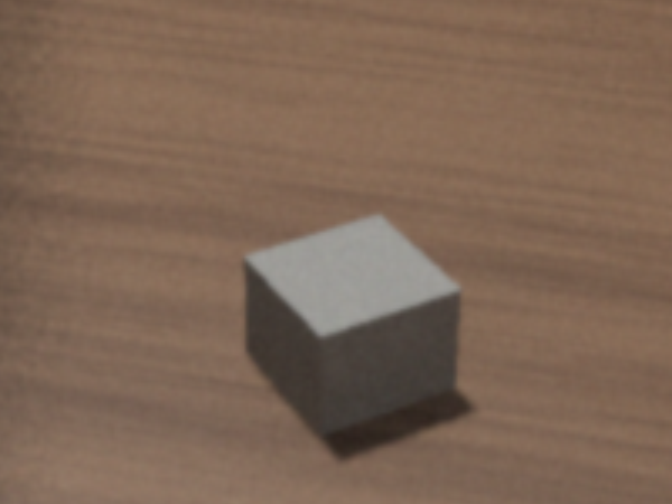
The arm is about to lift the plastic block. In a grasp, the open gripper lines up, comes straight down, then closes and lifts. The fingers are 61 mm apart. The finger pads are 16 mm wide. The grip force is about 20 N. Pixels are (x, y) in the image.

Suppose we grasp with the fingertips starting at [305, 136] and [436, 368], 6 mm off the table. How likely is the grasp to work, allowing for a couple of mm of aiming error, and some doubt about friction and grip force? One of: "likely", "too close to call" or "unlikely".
too close to call
